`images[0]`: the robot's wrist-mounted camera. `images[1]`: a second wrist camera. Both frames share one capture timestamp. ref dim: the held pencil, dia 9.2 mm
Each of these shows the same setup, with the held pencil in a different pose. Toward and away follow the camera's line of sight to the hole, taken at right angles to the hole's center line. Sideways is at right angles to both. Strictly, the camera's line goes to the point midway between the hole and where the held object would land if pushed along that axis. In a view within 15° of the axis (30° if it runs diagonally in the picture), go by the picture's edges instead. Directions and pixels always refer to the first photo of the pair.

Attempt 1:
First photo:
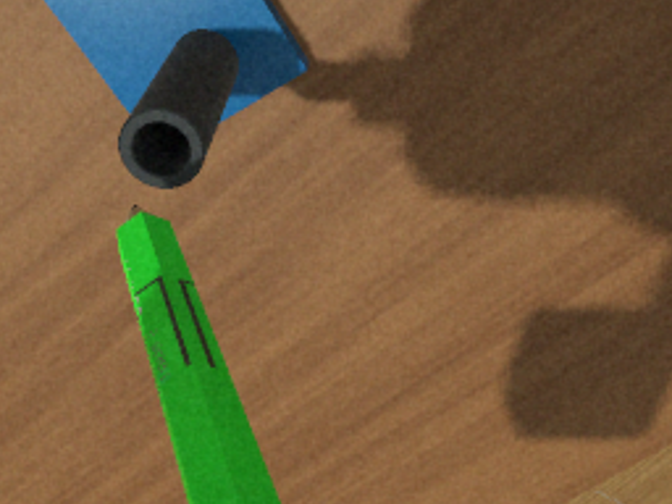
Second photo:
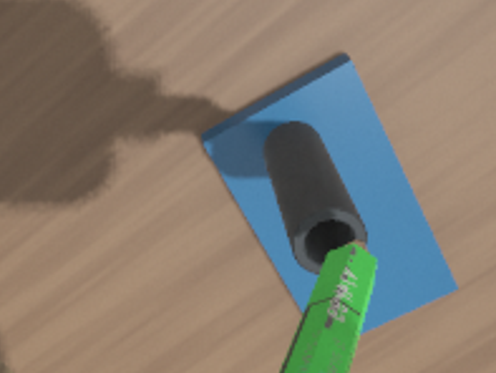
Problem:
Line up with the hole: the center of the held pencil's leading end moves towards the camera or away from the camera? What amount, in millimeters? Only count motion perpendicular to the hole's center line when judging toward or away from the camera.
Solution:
Towards, 6.4 mm
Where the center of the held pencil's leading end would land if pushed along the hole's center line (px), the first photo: [148, 181]

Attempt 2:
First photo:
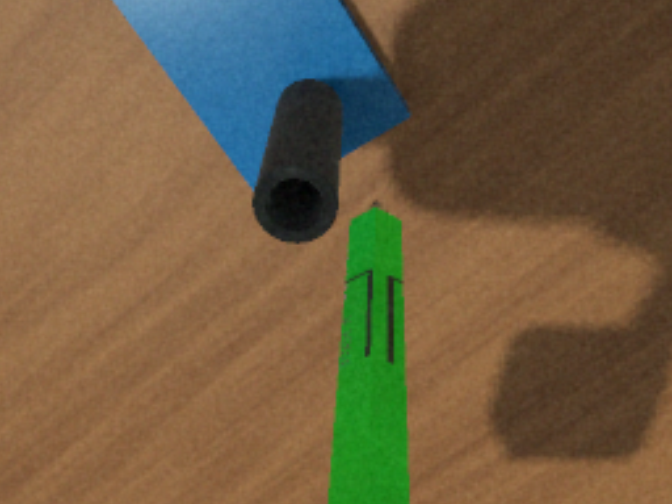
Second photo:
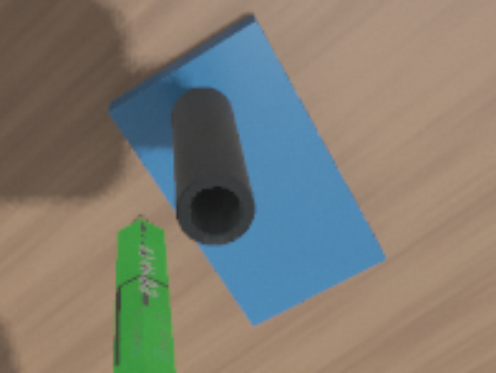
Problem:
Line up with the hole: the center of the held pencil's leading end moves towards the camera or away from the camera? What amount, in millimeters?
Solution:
Away, 1.6 mm
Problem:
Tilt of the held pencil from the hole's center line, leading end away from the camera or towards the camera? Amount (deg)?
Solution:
Towards, 1.6°
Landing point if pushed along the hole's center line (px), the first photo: [376, 202]

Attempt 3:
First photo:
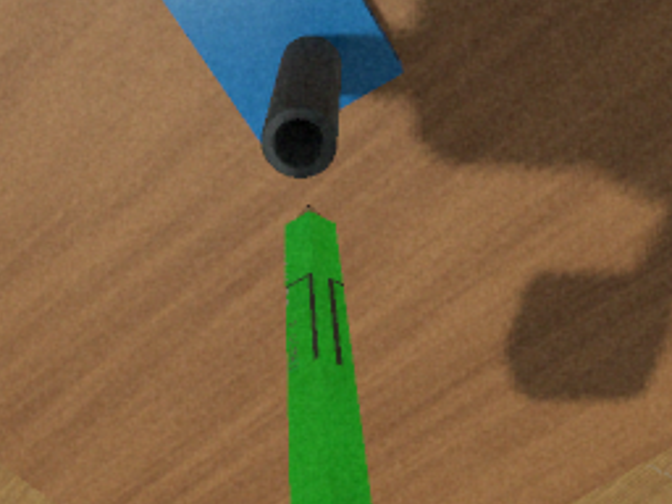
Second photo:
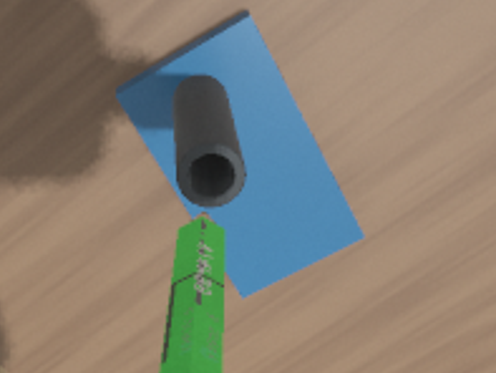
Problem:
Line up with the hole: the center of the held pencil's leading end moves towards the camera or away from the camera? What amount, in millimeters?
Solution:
Towards, 1.8 mm
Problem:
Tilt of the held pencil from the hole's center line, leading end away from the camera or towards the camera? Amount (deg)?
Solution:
Away, 0.8°
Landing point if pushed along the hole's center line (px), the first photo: [314, 155]

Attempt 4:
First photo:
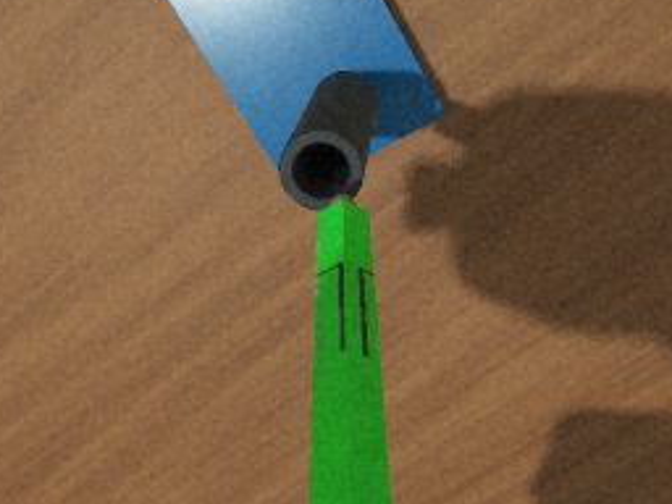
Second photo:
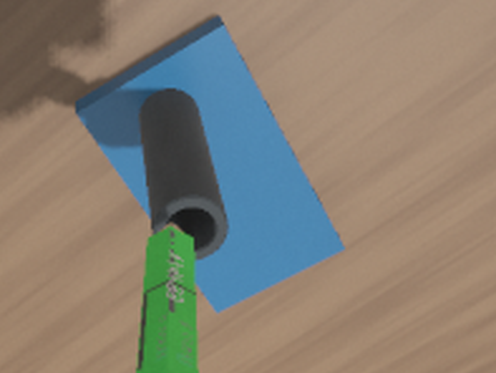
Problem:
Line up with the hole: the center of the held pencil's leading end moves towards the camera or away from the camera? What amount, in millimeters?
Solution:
Towards, 1.9 mm
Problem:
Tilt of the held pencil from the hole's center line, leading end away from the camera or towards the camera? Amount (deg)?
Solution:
Towards, 5.3°
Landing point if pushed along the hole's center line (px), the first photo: [344, 189]
